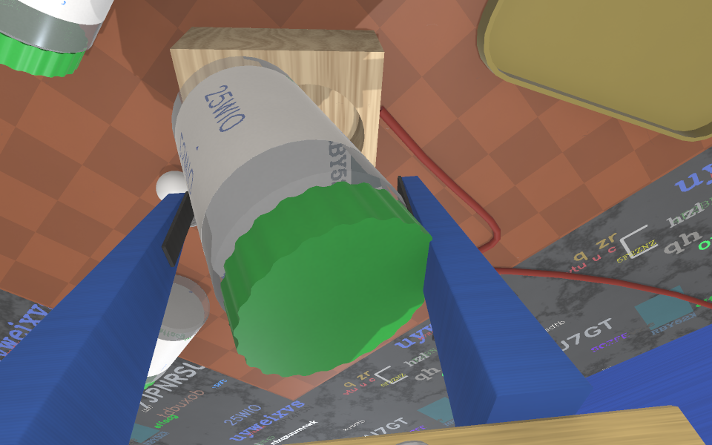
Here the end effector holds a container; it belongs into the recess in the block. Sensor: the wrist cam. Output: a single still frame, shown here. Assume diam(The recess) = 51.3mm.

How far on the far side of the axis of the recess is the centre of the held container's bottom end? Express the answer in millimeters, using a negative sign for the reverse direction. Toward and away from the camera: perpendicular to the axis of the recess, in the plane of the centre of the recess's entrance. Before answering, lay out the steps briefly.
Leading end at [242, 122], recess at [310, 138]
Gap along the axis ≈ 34.3 mm
Pushed straight in, it lands at [253, 88]
Its miss has a component of 38.3 px toward the camera
Scale that way ≈ 2.09 px/mm
Offset = 38.3 / 2.09 = 18.3 mm
So: -18.3
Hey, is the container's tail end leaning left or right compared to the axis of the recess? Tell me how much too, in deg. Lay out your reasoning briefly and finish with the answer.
Leading end at [242, 122]
50 mm back along its center line: [285, 198]
If it were straight, that would be at [215, 204]
The difference has a component of 68.1 px right
At about 3.87 px/mm, that's 68.1 / 3.87 = 17.6 mm
Its tail end leans asin(17.6 / 50) = 21° that way, so its leading end points left
So: Right, 21 deg
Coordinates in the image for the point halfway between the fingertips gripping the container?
[296, 193]
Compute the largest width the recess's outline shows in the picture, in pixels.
110 px
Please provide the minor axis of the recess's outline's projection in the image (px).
99 px
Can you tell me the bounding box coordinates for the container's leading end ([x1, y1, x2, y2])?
[178, 60, 299, 173]
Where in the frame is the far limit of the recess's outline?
[301, 183]
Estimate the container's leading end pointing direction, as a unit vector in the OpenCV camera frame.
[-0.43, -0.59, 0.68]
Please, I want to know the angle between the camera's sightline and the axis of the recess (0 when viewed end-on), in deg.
27 deg
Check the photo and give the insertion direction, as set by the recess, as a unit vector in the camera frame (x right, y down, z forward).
[-0.08, -0.63, 0.77]
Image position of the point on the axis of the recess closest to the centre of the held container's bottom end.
[309, 177]
